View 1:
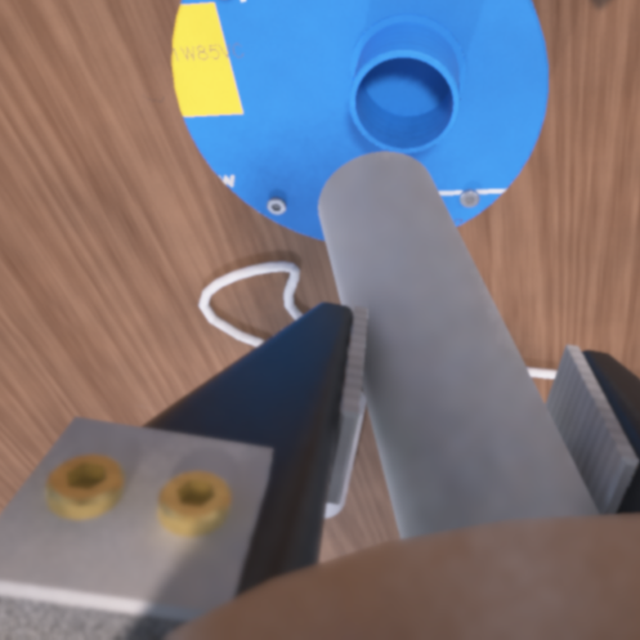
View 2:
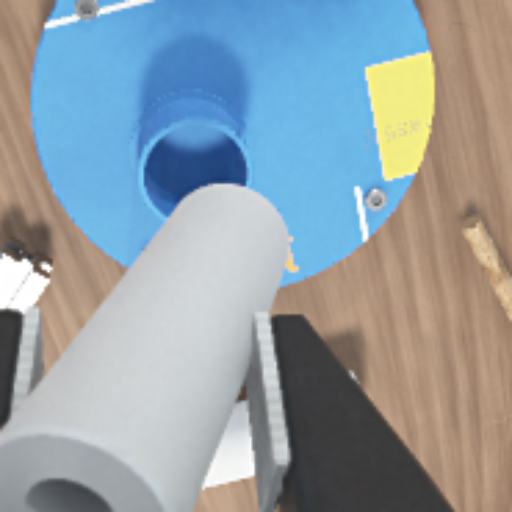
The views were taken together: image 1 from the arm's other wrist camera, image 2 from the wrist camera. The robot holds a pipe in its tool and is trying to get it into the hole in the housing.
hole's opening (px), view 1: [404, 105]
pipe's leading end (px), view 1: [377, 202]
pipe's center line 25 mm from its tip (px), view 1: [407, 283]
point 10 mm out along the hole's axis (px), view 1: [402, 122]
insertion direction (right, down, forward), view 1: [0.06, -0.63, 0.78]
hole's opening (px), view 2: [195, 175]
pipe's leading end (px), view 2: [227, 243]
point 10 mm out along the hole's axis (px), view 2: [198, 189]
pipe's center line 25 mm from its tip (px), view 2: [198, 296]
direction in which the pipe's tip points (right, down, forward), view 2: [0.32, -0.24, 0.92]
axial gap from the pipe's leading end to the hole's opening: 45.4 mm
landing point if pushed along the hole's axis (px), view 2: [208, 171]
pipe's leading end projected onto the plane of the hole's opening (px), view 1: [391, 106]
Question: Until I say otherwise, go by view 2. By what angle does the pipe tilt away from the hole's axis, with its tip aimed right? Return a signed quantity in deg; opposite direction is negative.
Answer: 17
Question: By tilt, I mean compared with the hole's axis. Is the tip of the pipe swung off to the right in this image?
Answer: Yes.
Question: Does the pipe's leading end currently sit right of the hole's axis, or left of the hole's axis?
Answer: right
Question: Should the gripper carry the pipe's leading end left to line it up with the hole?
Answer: yes
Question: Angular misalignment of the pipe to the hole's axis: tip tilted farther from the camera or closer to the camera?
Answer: farther
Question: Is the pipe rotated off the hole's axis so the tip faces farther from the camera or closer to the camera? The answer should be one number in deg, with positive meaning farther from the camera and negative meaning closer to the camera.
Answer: 5
